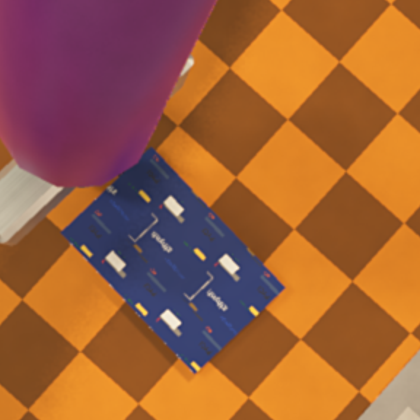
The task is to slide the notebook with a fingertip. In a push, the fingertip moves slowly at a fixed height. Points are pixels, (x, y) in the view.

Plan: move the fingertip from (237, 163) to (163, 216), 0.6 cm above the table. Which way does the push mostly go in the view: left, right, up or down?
left

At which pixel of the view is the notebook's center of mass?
(172, 260)

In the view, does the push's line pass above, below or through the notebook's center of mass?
Above it

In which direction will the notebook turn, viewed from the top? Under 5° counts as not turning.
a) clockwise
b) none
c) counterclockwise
c
